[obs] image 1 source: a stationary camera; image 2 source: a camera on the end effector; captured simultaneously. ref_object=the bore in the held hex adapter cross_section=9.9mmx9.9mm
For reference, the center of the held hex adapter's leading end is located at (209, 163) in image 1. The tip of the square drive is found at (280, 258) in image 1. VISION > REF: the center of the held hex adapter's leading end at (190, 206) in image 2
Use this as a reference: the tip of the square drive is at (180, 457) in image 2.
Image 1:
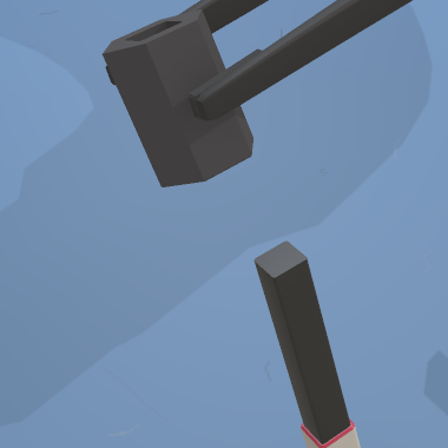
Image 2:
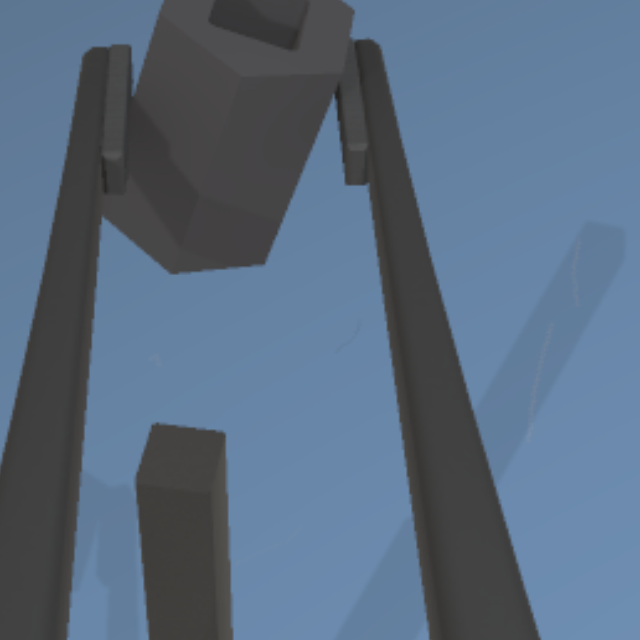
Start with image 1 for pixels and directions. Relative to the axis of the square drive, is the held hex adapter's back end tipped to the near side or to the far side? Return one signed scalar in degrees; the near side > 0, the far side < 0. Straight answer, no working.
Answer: -16

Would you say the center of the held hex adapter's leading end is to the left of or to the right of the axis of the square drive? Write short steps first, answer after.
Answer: Leading end at (209, 163), square drive at (280, 258)
Gap along the axis ≈ 32.7 mm
Pushed straight on, it lands at (245, 278)
Its miss has a component of 39.3 px left
Scale that way ≈ 4.37 px/mm
Offset = 39.3 / 4.37 = 9.0 mm
=> left

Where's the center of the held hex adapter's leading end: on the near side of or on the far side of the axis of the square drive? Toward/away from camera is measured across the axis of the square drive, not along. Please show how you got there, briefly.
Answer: Image 1: leading end at (209, 163), square drive at (280, 258)
Image 2: leading end at (190, 206), square drive at (180, 457)
Let g be the gap along the axis, d the offset away from image 1's camera, and s the offset to the right in image 1
s ≈ -9.0 mm
In image 1 it looks 23.5 mm out along the axis: 0.78 g + 0.62 d + 0.02 s = 23.5
In image 2 it looks 27.9 mm out along the axis: 0.64 g - 0.46 d - 0.62 s = 27.9
Solving: g = 32.7 mm, d = -3.0 mm
=> near side

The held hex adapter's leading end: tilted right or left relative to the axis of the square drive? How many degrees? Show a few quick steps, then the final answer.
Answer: Leading end at (209, 163)
20 mm back along its center line: (172, 76)
If it were straight, that would be at (183, 82)
The difference has a component of 9.9 px left
At about 5.01 px/mm, that's 9.9 / 5.01 = 2.0 mm
Its back end leans asin(2.0 / 20) = 6° that way, so its leading end points right
=> right, 6 degrees
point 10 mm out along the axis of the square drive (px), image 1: (270, 225)
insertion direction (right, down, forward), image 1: [0.17, 0.80, 0.57]
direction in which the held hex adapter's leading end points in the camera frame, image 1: [0.32, 0.88, 0.34]
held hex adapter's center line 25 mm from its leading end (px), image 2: (247, 46)
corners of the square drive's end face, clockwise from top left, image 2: (152, 422), (226, 432), (210, 493), (133, 483)
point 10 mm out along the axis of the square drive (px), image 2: (177, 401)
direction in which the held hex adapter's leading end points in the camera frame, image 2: [-0.29, 0.78, 0.56]
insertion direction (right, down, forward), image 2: [-0.01, 0.84, 0.54]
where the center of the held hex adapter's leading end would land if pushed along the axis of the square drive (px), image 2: (200, 398)
